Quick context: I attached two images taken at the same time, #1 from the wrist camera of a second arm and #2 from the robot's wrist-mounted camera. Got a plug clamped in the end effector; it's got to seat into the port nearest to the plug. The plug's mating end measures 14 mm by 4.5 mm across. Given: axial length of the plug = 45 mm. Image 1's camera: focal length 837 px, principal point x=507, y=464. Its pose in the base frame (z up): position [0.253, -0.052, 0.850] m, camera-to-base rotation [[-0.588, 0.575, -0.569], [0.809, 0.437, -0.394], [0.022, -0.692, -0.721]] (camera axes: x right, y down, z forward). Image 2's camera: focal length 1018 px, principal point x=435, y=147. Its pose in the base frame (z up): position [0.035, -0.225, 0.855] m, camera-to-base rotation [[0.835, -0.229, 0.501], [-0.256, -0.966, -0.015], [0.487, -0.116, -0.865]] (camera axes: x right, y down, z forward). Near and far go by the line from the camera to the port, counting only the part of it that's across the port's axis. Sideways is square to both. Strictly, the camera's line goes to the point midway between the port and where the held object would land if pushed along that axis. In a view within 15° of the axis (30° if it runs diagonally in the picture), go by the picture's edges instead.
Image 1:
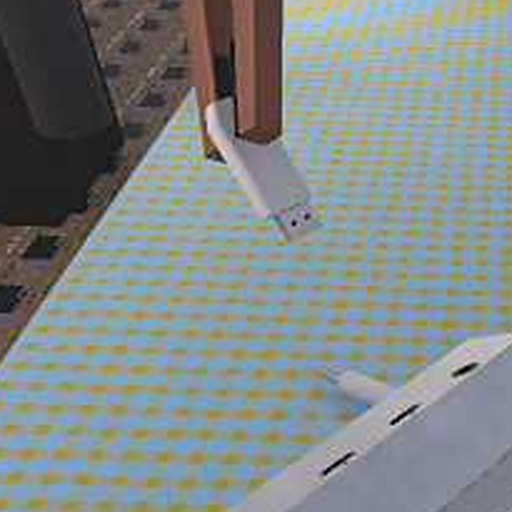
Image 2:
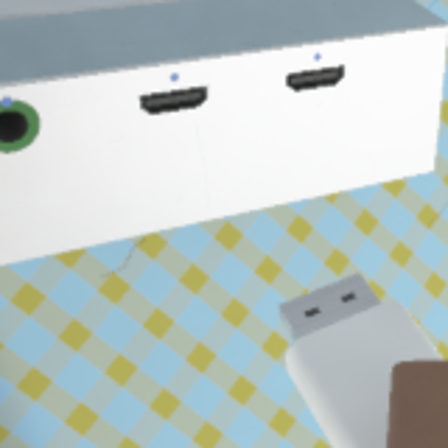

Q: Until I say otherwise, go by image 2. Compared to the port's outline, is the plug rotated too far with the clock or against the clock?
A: against
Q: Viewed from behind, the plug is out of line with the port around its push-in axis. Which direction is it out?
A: Counterclockwise
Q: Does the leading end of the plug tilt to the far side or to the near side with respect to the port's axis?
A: Near side
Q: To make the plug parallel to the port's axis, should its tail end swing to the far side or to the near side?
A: Near side
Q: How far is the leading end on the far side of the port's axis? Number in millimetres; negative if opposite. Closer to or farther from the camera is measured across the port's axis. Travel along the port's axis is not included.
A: 3.3
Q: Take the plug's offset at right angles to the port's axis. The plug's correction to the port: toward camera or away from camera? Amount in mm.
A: Toward camera, 3.3 mm.
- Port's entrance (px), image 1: x=405, y=413
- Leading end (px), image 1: x=304, y=234
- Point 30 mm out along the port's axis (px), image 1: x=365, y=338
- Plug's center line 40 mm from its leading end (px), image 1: x=233, y=118
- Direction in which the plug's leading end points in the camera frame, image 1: [0.48, 0.83, 0.27]
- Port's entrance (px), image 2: x=174, y=100
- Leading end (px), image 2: x=319, y=297
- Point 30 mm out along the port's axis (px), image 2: x=229, y=166
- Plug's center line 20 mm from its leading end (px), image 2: x=378, y=386
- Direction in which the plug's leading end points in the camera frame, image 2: [-0.51, -0.54, 0.67]
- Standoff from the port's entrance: 68.1 mm
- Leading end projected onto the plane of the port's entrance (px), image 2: x=174, y=118
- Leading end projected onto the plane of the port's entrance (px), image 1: x=398, y=414
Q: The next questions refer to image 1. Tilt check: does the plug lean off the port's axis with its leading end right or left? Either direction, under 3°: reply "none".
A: Right
